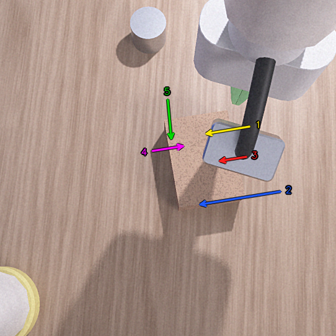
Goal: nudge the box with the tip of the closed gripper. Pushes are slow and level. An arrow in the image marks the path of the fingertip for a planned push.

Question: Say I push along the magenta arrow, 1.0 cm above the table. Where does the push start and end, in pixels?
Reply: From [152, 150] to [182, 146]

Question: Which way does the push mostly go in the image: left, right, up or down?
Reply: right

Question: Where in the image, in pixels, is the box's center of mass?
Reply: [202, 161]

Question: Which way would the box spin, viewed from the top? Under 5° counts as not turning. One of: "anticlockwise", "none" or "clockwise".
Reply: clockwise
